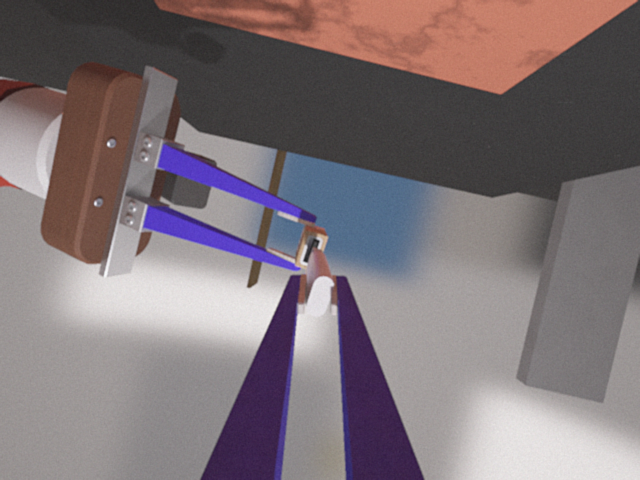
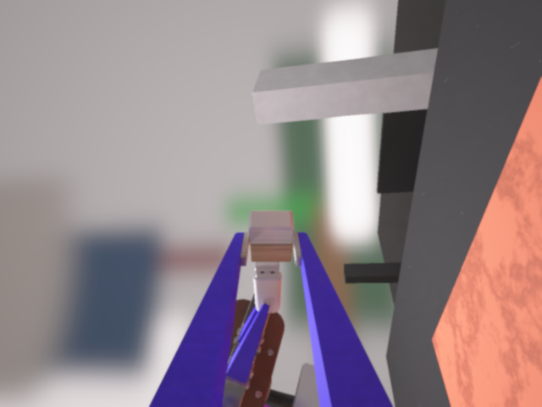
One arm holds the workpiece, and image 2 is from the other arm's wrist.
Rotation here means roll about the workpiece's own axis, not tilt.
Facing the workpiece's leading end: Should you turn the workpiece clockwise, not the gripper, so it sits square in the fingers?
yes
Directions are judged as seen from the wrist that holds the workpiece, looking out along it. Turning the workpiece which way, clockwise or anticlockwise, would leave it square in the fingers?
anticlockwise
